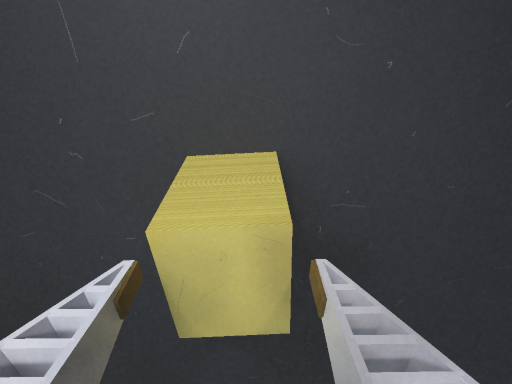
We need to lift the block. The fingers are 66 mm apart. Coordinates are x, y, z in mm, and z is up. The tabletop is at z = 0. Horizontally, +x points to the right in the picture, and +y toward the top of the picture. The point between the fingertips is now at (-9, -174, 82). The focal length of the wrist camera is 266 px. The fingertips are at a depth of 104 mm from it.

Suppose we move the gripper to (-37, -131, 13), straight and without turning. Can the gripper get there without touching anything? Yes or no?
No

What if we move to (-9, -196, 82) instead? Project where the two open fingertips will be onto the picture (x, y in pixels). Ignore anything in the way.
(152, 306) and (304, 305)

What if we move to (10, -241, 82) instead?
(206, 363) and (333, 361)
